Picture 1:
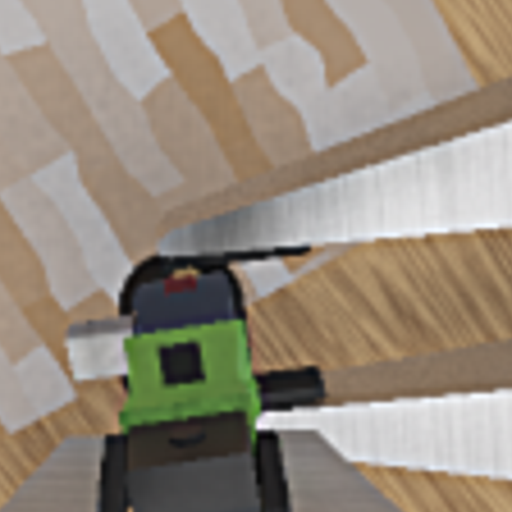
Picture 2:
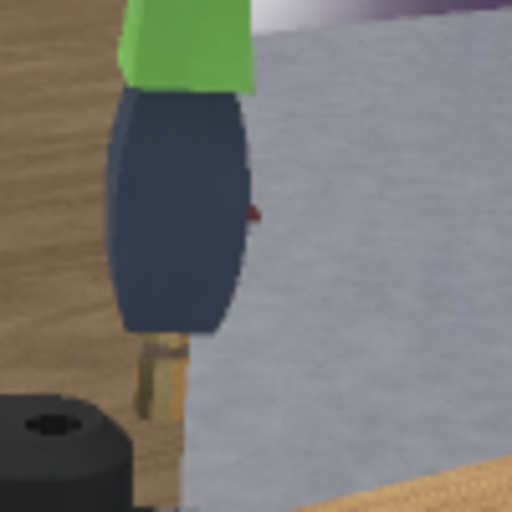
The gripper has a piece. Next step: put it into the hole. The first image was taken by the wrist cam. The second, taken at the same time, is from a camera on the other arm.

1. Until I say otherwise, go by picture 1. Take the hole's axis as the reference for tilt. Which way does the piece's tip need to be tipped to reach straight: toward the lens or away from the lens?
Toward the lens, by 3°.

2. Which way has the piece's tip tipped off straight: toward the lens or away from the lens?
Away from the lens, by 3°.

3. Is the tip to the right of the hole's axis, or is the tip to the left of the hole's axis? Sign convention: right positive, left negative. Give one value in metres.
-0.0011

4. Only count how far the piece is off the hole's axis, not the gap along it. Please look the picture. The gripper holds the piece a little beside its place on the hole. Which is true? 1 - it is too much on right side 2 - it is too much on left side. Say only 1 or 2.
2

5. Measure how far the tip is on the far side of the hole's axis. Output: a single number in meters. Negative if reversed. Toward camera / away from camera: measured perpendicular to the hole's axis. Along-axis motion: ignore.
-0.0083

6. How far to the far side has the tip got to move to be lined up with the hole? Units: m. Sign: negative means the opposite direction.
+0.0083

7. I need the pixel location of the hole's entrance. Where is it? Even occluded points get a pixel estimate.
(199, 346)

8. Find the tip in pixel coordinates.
(187, 284)

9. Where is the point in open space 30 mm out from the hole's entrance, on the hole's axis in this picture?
(206, 462)

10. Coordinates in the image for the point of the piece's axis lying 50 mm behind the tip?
(192, 459)

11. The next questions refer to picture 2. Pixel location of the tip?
(158, 414)

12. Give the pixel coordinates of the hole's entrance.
(54, 424)

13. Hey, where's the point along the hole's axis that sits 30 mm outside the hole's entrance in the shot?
(54, 54)

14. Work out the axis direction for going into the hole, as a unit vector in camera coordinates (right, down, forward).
[0.01, 0.96, 0.28]

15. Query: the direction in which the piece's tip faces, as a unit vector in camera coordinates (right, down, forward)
[-0.05, 0.96, 0.28]

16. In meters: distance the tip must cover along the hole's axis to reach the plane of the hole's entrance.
0.0007 m

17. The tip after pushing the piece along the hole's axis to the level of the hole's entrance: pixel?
(158, 422)

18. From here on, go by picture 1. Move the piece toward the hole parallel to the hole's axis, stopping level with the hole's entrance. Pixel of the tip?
(187, 282)
